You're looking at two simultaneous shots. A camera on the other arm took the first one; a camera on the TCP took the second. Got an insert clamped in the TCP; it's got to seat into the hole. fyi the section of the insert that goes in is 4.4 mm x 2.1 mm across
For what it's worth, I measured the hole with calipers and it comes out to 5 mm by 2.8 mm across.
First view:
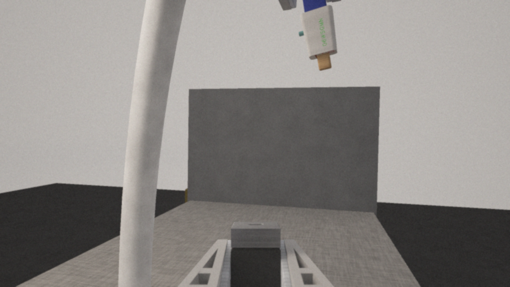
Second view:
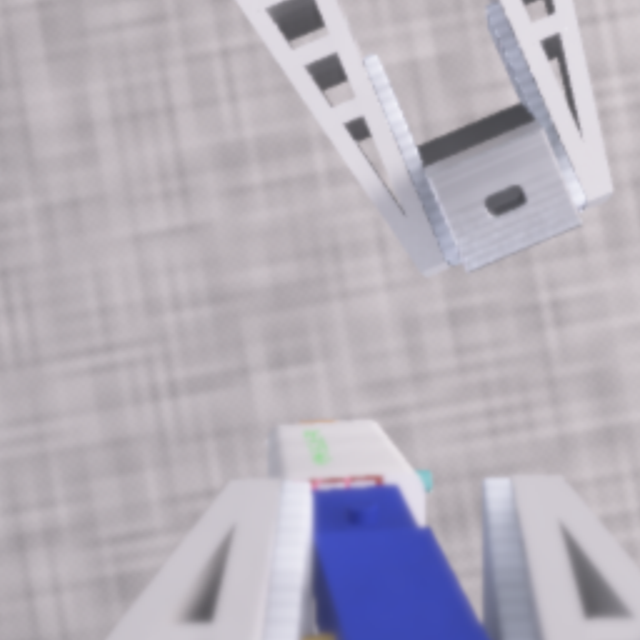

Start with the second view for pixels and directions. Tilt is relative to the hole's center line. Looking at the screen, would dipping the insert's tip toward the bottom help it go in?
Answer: No

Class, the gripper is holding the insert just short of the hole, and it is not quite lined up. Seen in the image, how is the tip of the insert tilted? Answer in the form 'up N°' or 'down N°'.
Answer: down 2.9°

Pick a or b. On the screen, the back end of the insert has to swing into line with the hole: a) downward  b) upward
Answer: a

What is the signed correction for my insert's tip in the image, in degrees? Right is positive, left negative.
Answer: 6.8°

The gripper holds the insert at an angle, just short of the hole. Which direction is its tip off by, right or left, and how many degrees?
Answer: Left, 6.8 degrees

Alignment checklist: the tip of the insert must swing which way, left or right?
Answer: right

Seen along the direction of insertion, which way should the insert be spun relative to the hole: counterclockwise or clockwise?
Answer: It should be spun counterclockwise.

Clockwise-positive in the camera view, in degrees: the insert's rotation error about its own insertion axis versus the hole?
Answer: 21.9°

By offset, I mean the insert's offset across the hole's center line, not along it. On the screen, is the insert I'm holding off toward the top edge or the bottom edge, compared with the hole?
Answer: bottom

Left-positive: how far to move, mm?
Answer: -22.6 mm
